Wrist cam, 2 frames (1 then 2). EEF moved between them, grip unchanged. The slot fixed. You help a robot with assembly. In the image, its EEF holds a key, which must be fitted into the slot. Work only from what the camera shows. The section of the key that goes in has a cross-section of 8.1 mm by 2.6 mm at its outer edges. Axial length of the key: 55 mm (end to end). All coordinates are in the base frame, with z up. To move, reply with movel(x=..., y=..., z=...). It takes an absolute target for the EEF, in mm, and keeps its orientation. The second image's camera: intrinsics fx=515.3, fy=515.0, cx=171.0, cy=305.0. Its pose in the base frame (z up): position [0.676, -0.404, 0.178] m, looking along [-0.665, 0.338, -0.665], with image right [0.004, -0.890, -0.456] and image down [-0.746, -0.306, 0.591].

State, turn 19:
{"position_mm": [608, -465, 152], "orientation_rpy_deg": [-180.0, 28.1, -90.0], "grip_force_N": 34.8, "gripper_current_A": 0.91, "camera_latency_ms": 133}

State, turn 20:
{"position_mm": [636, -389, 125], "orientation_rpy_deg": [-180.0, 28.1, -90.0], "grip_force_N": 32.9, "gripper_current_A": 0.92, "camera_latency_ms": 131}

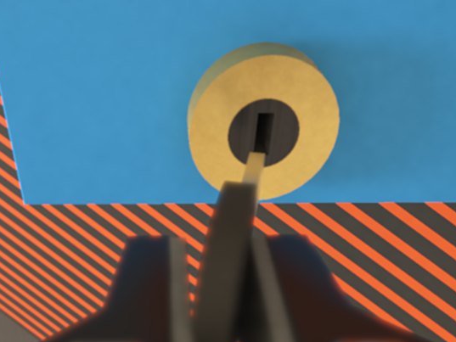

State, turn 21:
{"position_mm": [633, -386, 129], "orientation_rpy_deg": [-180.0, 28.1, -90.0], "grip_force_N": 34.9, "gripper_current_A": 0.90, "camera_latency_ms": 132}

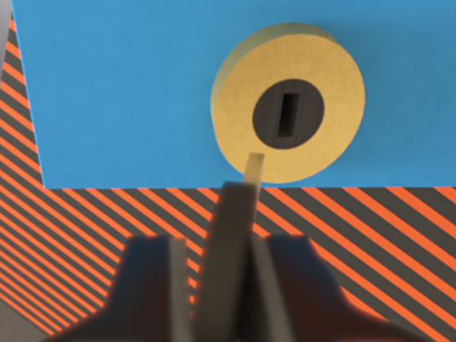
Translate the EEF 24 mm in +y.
movel(x=633, y=-362, z=129)

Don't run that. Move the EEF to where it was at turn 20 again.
movel(x=636, y=-389, z=125)
